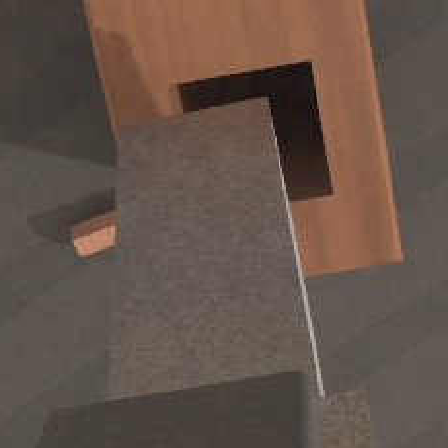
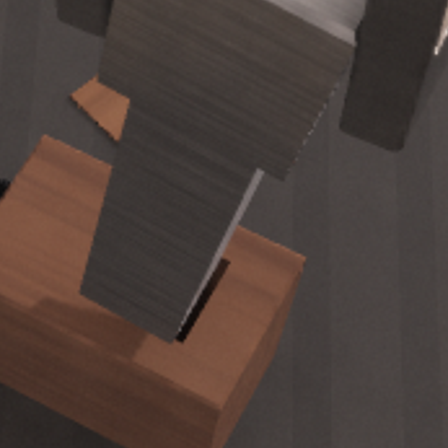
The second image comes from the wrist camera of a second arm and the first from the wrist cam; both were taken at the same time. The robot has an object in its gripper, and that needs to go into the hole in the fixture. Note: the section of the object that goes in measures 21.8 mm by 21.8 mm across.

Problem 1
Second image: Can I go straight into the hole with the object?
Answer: Not yet. Tilt the object's rear end 8° to the left, pivoting on its leading end. Shift the object 2.6 mm to the right and 5.9 mm away from the viewer. Then push it straight in.

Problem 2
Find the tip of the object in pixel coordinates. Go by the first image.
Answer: [208, 176]

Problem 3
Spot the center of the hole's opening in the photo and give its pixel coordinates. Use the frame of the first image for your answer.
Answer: [251, 141]

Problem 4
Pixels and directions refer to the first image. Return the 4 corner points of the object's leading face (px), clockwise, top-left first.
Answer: [118, 126], [266, 96], [293, 223], [152, 251]

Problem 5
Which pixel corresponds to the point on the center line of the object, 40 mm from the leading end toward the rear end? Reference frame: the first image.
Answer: [221, 334]

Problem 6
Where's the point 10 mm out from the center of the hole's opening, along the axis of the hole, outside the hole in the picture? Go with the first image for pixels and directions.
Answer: [251, 164]

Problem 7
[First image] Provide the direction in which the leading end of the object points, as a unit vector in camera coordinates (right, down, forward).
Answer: [-0.09, -0.49, 0.86]

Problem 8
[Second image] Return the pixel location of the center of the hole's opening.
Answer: [161, 280]

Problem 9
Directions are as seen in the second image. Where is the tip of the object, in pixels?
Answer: [149, 278]

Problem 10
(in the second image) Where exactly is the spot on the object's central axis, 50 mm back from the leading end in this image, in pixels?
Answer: [200, 146]

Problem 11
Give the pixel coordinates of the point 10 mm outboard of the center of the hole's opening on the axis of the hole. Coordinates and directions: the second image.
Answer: [163, 258]

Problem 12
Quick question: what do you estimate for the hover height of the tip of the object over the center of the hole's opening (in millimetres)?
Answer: 11.8 mm

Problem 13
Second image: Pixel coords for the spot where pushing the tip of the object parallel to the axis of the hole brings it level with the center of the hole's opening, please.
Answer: [147, 303]

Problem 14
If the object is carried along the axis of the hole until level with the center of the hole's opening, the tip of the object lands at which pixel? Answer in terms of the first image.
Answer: [210, 147]
